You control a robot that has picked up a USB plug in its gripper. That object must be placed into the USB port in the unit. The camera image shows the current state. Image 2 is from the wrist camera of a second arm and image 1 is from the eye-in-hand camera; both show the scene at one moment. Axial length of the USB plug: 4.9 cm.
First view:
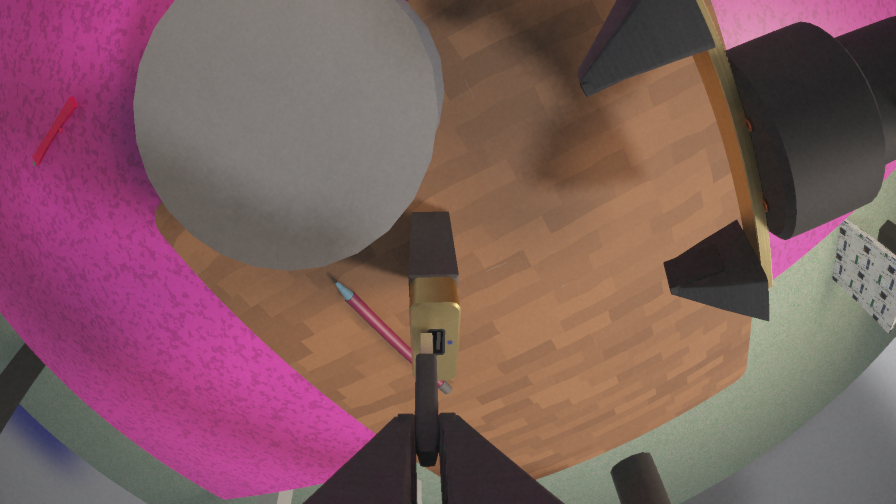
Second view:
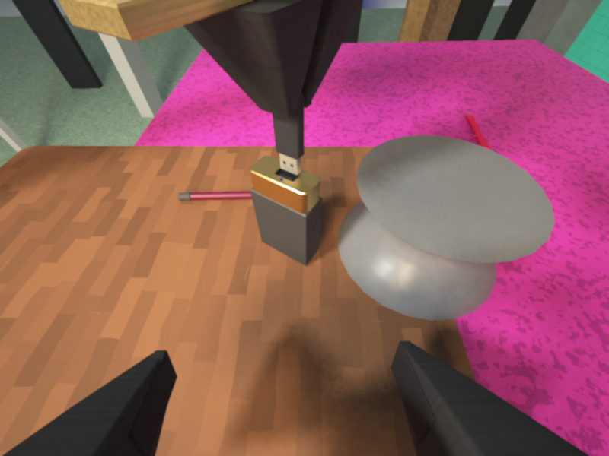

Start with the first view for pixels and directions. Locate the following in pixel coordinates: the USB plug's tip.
(426, 343)
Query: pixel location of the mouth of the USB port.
(436, 342)
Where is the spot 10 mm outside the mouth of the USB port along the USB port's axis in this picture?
(437, 361)
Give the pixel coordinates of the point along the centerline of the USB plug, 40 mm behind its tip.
(427, 434)
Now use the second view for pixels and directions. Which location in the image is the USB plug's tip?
(290, 170)
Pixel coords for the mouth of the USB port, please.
(286, 174)
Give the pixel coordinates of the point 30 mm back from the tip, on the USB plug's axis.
(288, 122)
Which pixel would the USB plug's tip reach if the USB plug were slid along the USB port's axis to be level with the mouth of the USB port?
(290, 171)
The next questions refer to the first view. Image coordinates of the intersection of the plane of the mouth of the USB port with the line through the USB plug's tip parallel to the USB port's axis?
(426, 342)
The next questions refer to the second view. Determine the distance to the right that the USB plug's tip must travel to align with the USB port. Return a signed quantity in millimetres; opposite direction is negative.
-2.5
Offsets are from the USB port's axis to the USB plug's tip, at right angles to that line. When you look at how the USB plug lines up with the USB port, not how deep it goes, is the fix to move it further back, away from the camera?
No
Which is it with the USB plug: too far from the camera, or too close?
Too far from the camera, 2.9 mm.
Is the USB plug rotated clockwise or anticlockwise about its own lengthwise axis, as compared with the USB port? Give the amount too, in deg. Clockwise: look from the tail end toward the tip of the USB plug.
0°
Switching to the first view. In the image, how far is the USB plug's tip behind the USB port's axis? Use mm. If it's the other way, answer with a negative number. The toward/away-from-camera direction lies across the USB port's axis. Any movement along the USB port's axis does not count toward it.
-0.4
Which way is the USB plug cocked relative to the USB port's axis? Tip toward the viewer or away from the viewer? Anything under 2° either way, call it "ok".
ok
